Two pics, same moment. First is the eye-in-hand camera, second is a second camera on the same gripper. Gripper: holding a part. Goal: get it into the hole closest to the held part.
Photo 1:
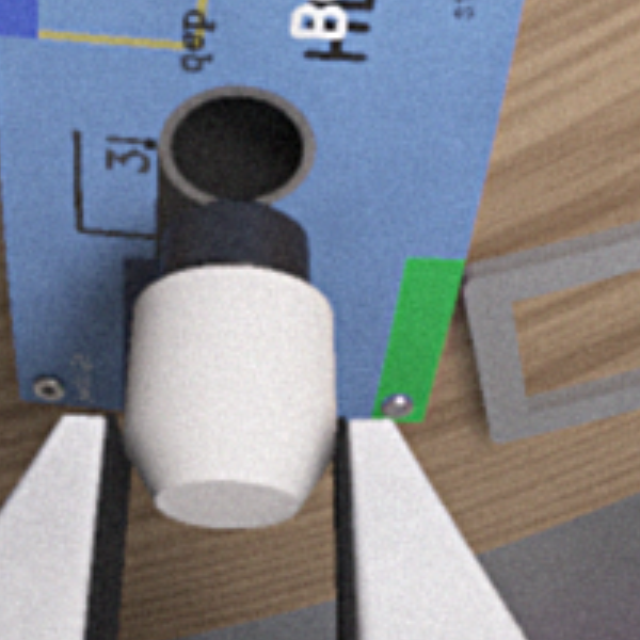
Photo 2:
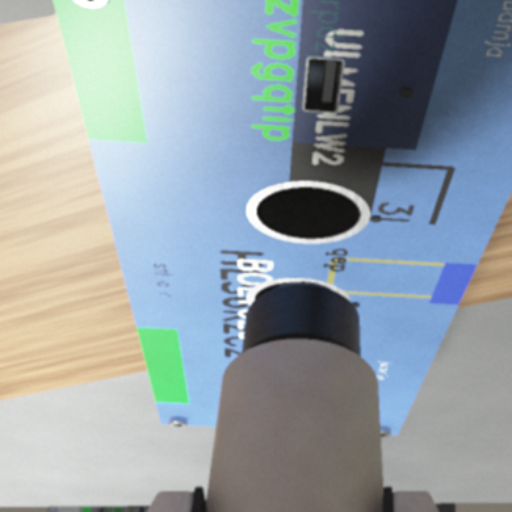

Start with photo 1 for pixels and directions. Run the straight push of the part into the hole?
No. Tilt the part's tail end 13° towards the camera, pivoting on its leading end. Then guide it straight in.
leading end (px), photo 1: (236, 227)
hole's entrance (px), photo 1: (237, 149)
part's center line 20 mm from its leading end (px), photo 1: (232, 362)
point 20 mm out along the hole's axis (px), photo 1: (235, 243)
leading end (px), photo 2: (303, 306)
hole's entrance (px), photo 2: (308, 213)
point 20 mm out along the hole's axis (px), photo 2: (303, 324)
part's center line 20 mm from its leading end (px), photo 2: (298, 426)
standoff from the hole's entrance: 17.0 mm
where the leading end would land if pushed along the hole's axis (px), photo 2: (307, 214)
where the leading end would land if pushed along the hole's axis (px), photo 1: (238, 149)
